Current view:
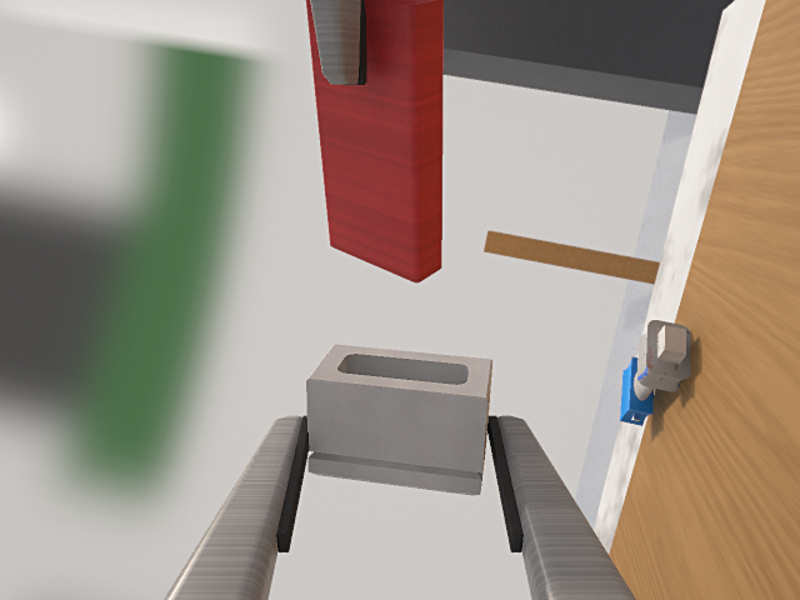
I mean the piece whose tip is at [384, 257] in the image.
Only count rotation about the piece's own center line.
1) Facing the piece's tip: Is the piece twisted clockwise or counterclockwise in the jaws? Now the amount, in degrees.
counterclockwise, 14.3 degrees
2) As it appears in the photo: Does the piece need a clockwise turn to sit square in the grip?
no
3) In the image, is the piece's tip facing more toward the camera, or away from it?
away
